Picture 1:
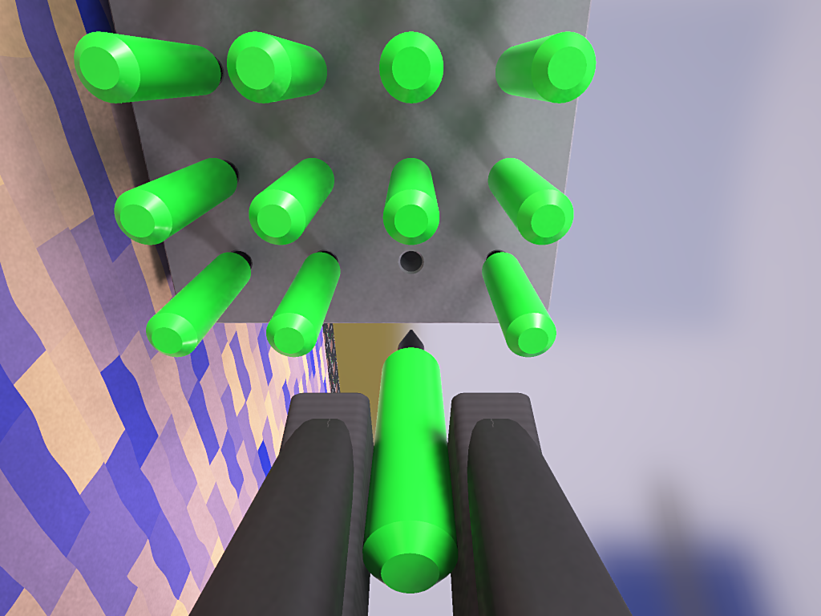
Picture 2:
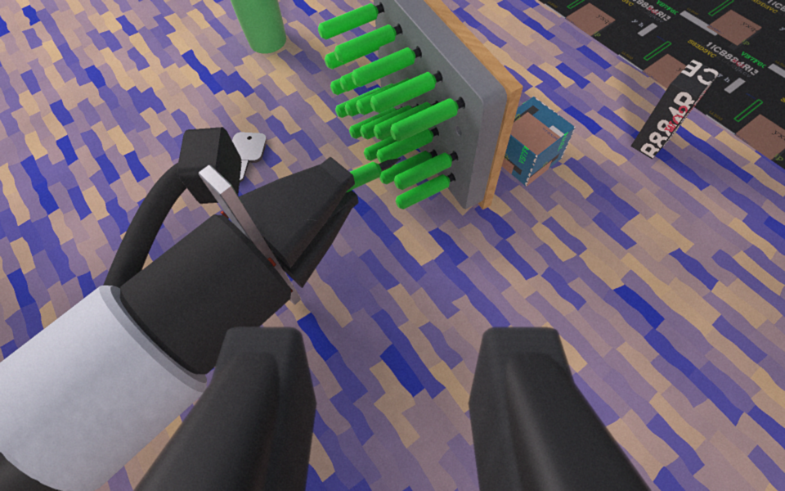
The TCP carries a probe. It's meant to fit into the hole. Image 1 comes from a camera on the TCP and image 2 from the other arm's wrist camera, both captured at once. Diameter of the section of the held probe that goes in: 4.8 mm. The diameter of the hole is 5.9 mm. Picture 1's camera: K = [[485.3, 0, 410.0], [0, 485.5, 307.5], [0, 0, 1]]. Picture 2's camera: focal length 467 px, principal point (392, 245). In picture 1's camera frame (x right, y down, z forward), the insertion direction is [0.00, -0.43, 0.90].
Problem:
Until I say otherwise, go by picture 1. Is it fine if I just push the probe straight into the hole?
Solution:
Yes. It's lined up and straight, so slide it straight in.
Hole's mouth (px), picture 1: (411, 262)
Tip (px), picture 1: (411, 331)
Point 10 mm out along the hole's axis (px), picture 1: (411, 276)
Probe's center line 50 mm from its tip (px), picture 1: (410, 556)
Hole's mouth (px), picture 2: (458, 131)
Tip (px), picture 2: (400, 158)
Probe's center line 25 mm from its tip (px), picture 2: (360, 176)
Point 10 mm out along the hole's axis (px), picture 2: (443, 138)
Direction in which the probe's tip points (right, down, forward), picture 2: [0.89, -0.43, 0.17]
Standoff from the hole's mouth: 38.8 mm
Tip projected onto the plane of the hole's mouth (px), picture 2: (458, 131)
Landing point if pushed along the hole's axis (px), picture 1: (411, 262)
